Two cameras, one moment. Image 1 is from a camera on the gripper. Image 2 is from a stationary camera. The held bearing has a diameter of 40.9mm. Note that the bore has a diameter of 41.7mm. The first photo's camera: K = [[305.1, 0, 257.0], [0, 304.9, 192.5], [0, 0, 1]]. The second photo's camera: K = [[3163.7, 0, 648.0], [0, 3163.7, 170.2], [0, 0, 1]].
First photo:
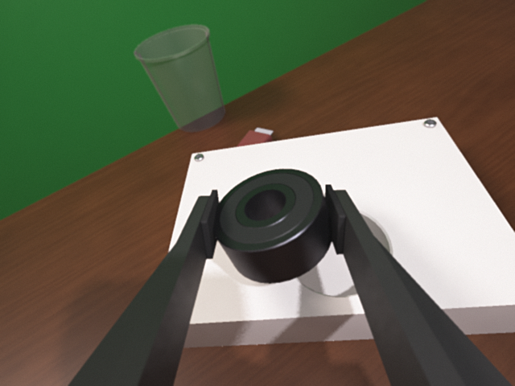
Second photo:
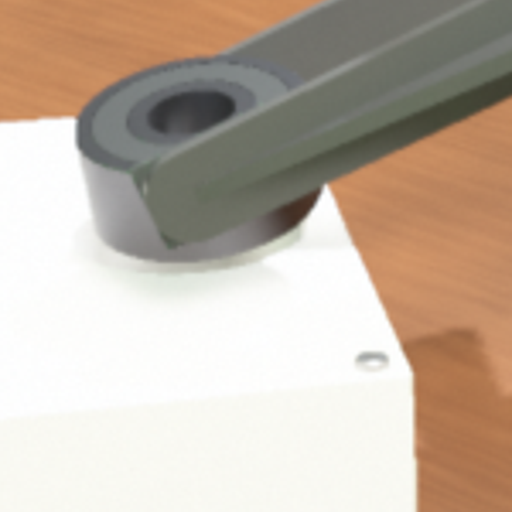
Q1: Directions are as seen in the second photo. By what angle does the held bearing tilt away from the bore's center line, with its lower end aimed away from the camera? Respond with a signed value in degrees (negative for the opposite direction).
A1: 9.4

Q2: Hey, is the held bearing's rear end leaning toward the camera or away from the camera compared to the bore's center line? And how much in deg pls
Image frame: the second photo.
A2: 9.4 degrees toward

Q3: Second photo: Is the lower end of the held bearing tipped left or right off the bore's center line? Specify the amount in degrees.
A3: 7.0 degrees right

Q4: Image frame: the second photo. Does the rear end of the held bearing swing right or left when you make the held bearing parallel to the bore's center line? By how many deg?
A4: 7.0 degrees right

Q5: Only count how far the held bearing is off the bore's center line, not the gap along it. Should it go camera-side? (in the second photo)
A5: No.

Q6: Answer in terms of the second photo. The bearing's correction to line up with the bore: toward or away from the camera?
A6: Away
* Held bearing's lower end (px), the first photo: (279, 236)
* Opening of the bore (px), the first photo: (335, 246)
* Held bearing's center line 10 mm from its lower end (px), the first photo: (271, 219)
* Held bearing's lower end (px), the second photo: (208, 199)
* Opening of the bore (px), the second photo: (187, 228)
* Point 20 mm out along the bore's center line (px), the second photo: (181, 125)
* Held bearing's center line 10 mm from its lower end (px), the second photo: (198, 150)
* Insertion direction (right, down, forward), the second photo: [0.00, 0.94, 0.35]
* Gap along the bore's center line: 13 mm
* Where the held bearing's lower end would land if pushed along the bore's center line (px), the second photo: (211, 270)
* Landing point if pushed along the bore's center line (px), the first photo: (284, 254)
